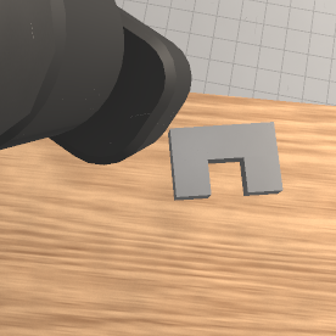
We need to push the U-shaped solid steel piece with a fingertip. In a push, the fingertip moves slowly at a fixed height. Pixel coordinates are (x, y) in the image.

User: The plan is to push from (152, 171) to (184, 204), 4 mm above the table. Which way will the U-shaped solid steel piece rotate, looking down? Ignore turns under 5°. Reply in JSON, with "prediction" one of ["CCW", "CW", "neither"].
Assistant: {"prediction": "CCW"}
